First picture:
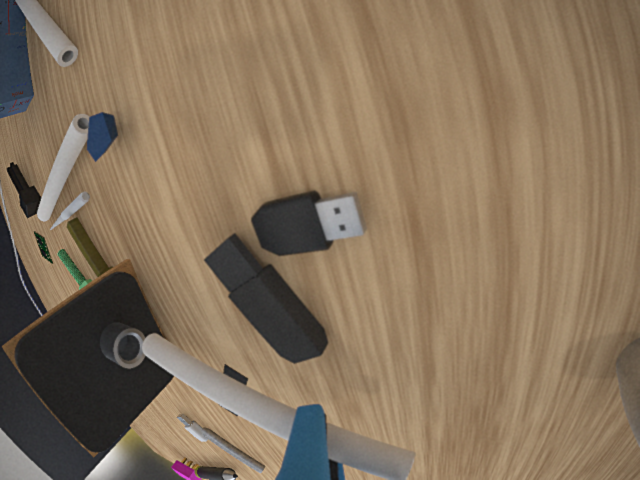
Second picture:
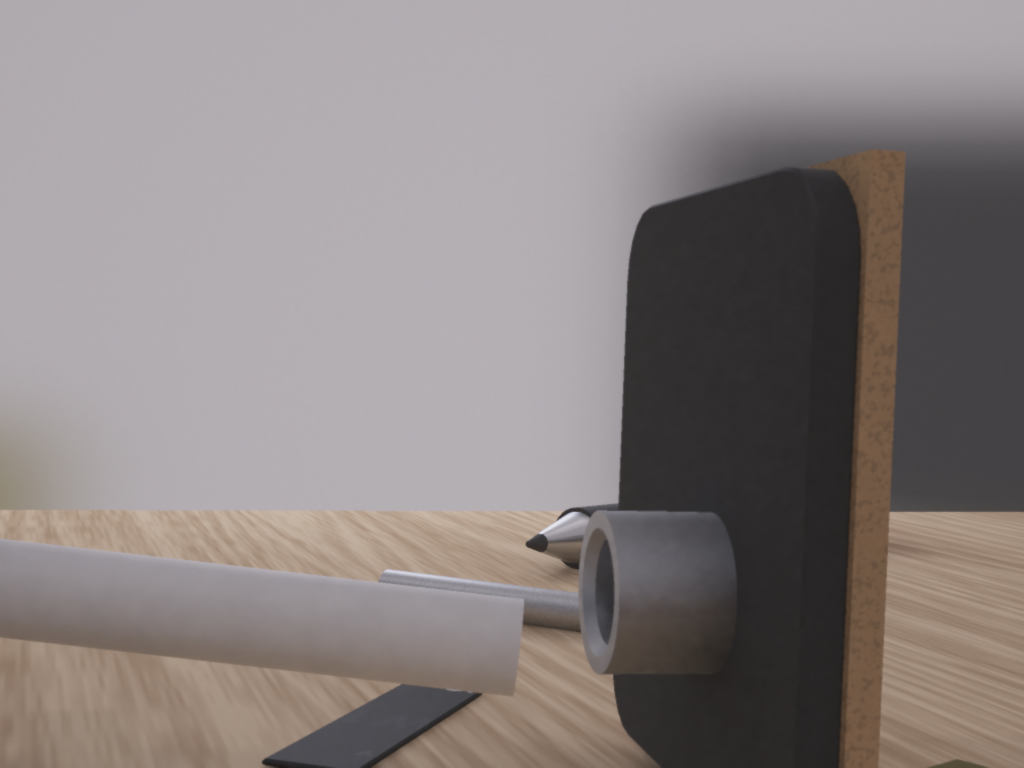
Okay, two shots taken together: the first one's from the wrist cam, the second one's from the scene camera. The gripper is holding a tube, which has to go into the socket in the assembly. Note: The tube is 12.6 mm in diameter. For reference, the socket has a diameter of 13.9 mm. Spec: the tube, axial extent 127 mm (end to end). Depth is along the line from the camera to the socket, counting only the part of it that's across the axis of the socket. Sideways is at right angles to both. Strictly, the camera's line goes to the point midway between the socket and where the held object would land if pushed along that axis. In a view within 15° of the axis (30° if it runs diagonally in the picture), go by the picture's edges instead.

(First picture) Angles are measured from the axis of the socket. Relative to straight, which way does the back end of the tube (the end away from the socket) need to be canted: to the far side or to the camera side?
Camera side

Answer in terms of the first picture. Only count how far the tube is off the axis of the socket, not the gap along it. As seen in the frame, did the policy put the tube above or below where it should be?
Above

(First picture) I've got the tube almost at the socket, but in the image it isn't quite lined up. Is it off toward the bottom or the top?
top

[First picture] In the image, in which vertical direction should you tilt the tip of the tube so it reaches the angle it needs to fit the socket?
Down

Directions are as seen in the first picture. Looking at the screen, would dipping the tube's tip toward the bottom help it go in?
Yes

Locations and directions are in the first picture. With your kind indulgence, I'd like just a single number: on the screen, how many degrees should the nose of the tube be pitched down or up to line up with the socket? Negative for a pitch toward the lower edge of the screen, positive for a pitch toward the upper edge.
-10°

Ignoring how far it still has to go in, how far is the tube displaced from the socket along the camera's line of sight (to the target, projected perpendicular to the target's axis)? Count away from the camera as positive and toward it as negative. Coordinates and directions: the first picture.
+4.1 mm

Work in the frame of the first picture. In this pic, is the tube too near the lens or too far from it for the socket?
Too far

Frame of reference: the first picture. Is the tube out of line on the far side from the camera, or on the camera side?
On the far side from the camera, 4.1 mm.
